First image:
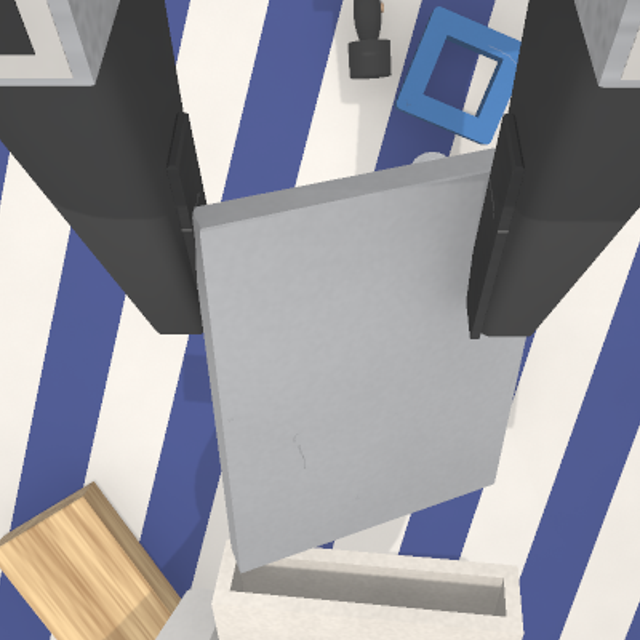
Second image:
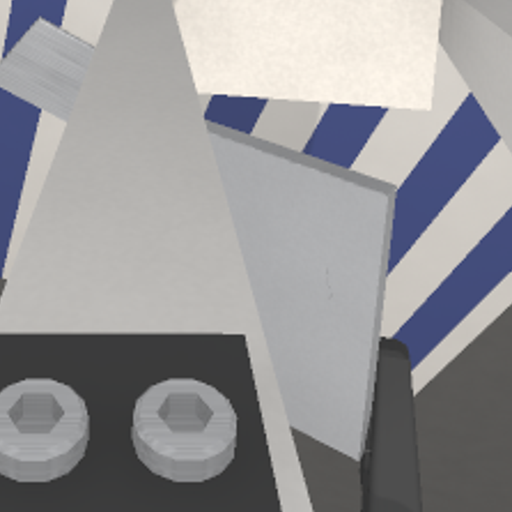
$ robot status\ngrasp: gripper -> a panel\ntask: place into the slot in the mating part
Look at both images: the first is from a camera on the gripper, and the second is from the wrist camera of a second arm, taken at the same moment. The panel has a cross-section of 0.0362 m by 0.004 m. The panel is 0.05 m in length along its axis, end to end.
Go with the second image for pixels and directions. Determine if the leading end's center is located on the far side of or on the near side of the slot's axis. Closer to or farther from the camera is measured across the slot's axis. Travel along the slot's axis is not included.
far side
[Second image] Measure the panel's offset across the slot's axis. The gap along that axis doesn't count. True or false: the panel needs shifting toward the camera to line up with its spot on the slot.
True
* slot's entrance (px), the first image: [367, 584]
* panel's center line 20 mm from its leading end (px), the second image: [278, 258]
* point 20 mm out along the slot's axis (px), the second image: [282, 200]
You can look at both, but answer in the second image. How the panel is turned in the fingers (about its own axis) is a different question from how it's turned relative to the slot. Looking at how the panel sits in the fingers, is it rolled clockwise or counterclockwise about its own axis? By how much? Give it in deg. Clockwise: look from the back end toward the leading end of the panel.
counterclockwise, 24°
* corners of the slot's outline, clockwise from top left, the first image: [237, 554], [503, 577], [506, 616], [229, 591]
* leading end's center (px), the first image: [368, 515]
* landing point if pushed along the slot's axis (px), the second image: [292, 81]
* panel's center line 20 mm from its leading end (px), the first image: [374, 409]
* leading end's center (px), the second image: [287, 153]
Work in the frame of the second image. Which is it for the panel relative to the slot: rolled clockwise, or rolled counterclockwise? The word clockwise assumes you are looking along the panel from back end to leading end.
counterclockwise
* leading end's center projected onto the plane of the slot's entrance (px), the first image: [365, 568]
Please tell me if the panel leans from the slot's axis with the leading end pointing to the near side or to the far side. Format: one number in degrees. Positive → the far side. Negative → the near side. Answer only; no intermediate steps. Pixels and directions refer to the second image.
-2
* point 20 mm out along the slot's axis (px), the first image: [371, 499]
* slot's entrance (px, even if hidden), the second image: [290, 87]
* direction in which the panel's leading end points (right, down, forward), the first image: [-0.01, 0.78, 0.62]
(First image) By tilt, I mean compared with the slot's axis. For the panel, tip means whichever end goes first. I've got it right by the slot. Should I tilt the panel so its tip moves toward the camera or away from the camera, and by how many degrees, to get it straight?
Tip away from the camera, 2°
